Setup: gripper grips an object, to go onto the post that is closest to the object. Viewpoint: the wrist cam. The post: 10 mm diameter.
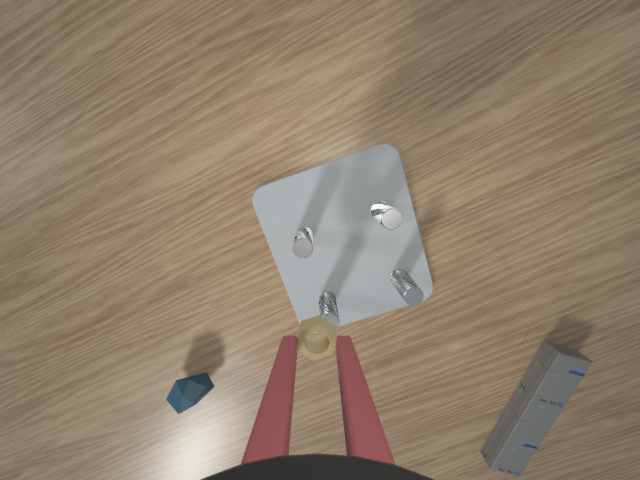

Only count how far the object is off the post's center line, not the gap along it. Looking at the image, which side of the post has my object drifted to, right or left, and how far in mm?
Left, 6.6 mm
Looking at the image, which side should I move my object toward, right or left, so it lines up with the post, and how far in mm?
Right, 6.6 mm
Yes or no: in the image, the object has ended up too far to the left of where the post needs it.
Yes
